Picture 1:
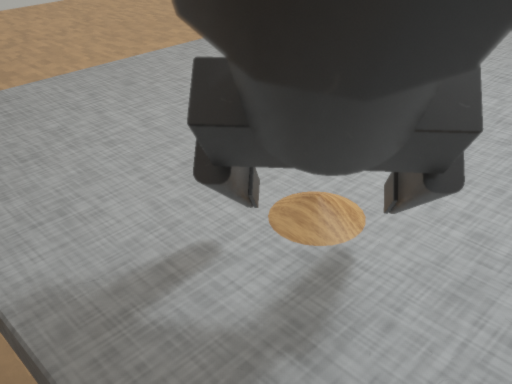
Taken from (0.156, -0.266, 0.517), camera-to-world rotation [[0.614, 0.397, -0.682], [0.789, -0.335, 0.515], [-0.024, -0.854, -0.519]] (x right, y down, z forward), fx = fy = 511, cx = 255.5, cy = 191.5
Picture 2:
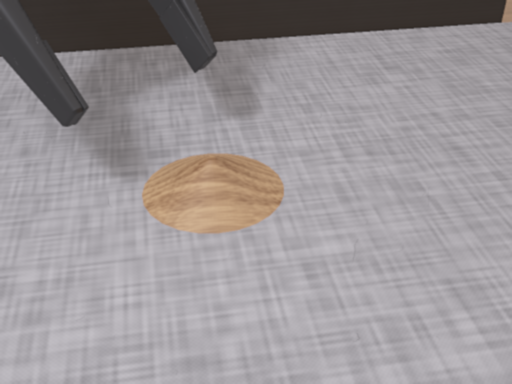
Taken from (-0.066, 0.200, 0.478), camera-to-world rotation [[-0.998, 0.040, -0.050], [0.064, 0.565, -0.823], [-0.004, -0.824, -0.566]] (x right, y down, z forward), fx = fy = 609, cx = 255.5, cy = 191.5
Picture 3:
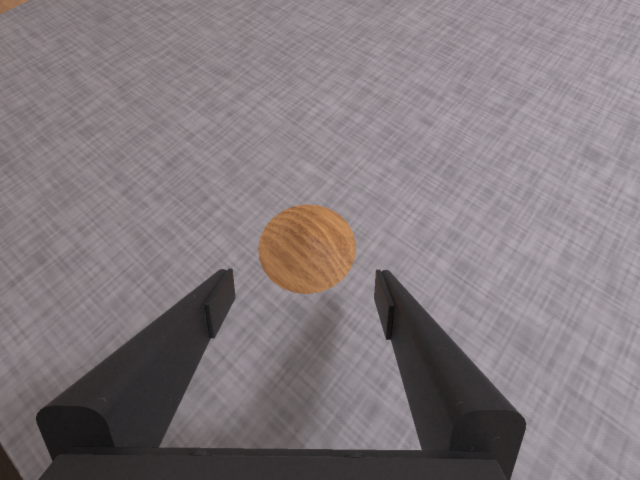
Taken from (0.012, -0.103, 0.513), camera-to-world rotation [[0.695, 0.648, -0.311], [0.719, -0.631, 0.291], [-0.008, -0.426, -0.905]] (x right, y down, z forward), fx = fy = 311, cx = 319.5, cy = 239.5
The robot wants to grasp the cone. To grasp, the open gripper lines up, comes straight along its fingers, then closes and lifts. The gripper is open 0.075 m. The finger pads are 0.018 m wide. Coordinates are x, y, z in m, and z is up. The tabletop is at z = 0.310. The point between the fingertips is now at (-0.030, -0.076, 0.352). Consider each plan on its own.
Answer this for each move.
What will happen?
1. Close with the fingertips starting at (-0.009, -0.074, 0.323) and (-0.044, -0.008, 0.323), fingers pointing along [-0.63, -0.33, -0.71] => The fingers miss it, and close on air.
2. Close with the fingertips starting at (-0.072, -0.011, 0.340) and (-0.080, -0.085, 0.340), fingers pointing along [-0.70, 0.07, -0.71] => The fingers miss it, and close on air.
